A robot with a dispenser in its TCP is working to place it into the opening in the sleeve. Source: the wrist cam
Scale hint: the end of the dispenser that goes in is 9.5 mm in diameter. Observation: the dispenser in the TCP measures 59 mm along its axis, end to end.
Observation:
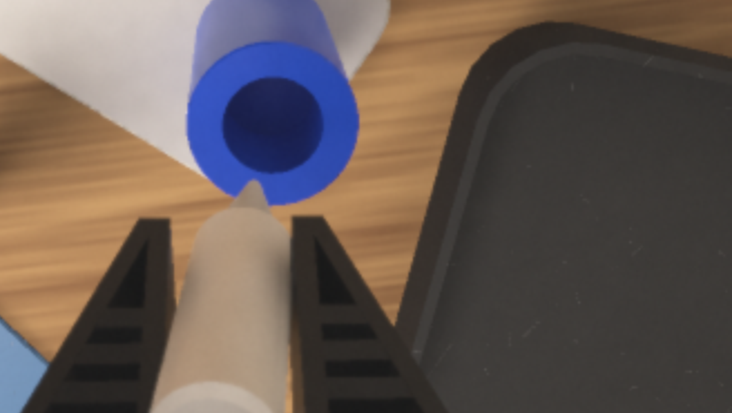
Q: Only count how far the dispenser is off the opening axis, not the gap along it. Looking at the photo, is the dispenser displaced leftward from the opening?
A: Yes
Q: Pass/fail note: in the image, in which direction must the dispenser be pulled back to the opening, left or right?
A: Right
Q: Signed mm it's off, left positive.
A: 3.6 mm
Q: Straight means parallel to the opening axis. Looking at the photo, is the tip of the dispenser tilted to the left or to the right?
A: To the right.
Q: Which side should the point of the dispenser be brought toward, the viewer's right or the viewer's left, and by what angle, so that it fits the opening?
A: The viewer's left, 5°
